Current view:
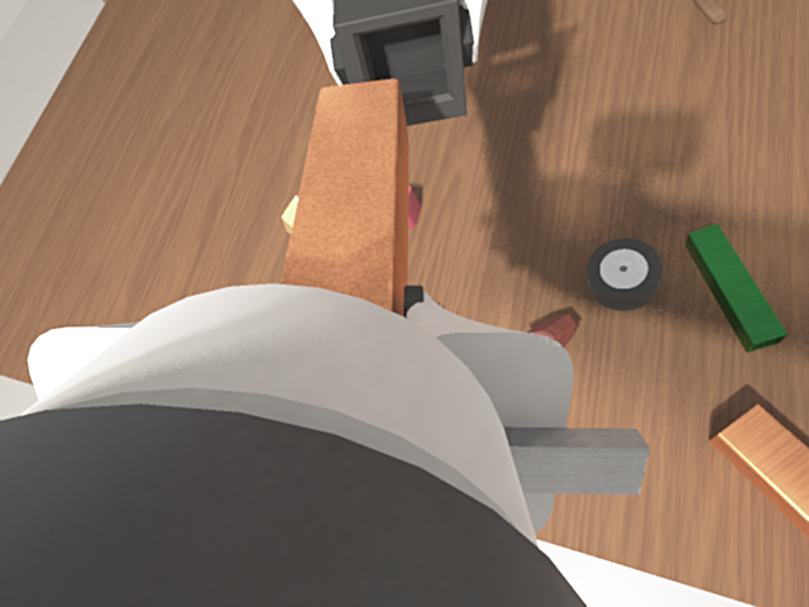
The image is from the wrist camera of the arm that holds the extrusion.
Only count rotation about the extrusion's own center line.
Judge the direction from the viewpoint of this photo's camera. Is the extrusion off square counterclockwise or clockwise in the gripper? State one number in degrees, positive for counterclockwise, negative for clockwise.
8
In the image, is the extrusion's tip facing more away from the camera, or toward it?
away
